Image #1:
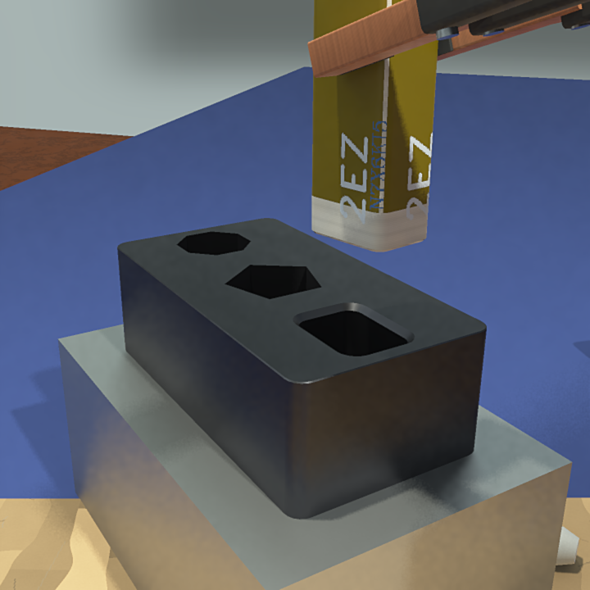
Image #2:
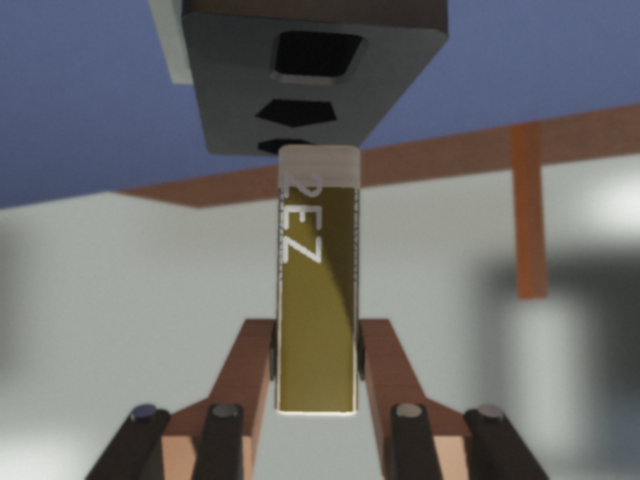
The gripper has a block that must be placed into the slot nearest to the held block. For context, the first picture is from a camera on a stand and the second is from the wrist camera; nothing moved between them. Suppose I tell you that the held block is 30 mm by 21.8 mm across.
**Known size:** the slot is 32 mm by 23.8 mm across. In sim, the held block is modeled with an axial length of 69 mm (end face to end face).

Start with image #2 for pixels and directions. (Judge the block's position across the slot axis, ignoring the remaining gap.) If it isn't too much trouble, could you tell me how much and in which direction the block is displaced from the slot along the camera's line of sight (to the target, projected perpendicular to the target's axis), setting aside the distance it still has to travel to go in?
5.9 mm toward the camera
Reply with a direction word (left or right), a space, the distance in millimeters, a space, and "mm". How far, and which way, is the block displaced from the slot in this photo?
right 0.9 mm
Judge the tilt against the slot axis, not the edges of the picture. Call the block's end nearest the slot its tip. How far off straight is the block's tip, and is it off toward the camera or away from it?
2°, toward the camera
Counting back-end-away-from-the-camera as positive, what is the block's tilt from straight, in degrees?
2 degrees
